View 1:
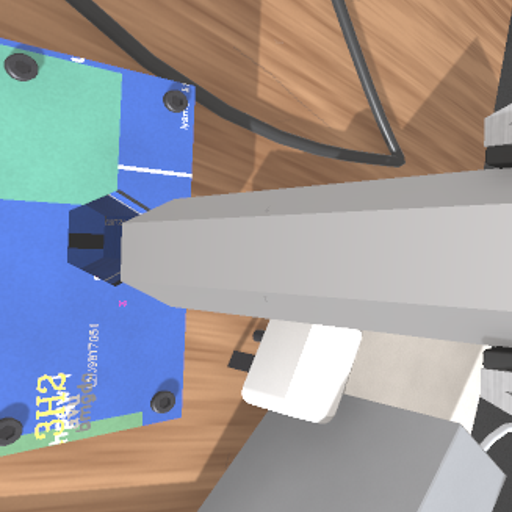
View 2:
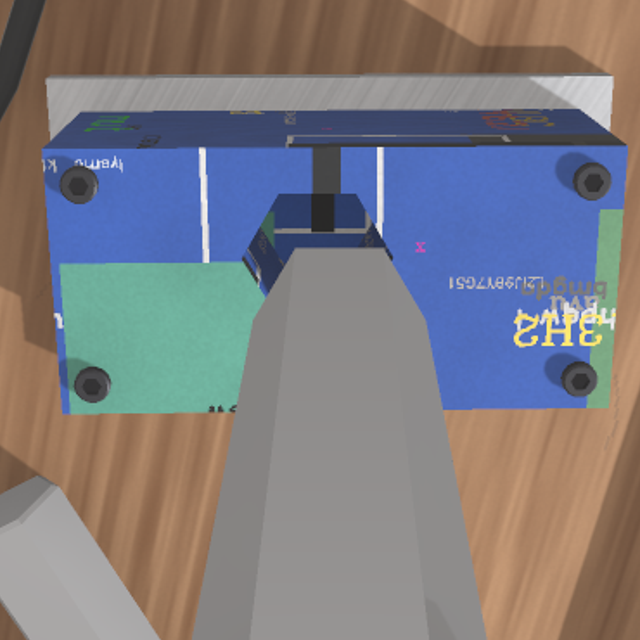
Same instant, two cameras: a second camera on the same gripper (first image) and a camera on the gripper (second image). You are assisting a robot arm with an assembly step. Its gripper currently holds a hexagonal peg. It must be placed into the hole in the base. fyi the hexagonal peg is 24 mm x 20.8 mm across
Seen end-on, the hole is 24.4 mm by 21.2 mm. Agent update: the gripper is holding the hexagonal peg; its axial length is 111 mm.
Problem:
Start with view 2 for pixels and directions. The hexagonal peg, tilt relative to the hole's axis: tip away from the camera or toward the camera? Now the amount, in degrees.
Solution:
toward, 1 deg
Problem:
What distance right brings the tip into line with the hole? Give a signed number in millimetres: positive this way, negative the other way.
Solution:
-2.6
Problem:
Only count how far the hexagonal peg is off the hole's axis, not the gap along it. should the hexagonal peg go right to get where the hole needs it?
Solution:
no
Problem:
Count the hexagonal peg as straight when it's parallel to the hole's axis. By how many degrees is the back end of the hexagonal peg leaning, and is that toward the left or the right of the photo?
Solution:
2°, toward the left.
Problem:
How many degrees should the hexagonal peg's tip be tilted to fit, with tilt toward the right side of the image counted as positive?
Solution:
-2°
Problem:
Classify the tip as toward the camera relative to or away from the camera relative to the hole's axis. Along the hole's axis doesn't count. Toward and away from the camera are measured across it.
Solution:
away
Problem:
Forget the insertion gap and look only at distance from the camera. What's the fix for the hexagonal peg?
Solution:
Move it toward the camera.
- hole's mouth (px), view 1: (117, 238)
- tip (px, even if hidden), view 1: (170, 252)
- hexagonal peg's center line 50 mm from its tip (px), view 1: (311, 254)
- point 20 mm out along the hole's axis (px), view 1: (157, 239)
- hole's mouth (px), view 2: (317, 258)
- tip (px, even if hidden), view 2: (339, 317)
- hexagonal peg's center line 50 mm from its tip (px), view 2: (339, 483)
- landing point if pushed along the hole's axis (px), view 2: (334, 262)
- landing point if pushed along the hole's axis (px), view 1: (113, 248)
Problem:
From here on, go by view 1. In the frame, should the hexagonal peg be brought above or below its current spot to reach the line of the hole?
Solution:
Above
